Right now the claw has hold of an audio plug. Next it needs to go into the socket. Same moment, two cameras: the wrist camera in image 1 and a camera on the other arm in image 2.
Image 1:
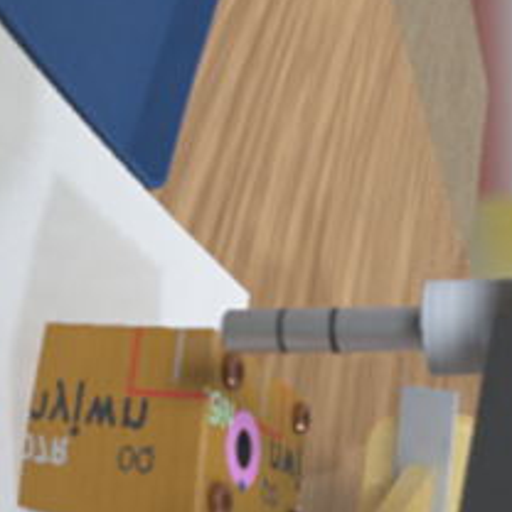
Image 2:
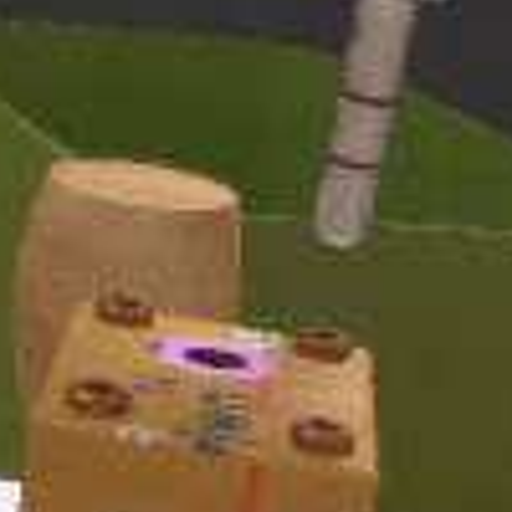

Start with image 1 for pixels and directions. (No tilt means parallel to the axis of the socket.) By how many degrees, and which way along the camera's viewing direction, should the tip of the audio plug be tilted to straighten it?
4.4° away from the camera

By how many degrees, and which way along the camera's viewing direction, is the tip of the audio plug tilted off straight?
4.4° toward the camera

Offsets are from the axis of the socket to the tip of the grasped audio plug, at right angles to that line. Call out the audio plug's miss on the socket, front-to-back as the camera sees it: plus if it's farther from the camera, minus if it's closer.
-23.7 mm

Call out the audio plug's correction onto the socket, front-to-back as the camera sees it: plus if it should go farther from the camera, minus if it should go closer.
+23.7 mm

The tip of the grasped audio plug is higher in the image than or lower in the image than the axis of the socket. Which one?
higher

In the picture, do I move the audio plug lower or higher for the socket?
Move it lower in the picture.
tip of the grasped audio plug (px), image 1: [224, 330]
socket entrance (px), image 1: [243, 449]
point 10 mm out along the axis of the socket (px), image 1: [297, 452]
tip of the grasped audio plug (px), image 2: [337, 238]
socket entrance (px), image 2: [215, 358]
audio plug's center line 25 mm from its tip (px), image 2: [383, 24]
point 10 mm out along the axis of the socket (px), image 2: [231, 265]
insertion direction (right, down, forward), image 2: [-0.11, 0.95, 0.28]
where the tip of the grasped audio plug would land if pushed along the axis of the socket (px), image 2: [324, 308]
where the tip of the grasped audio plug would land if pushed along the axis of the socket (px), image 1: [175, 329]
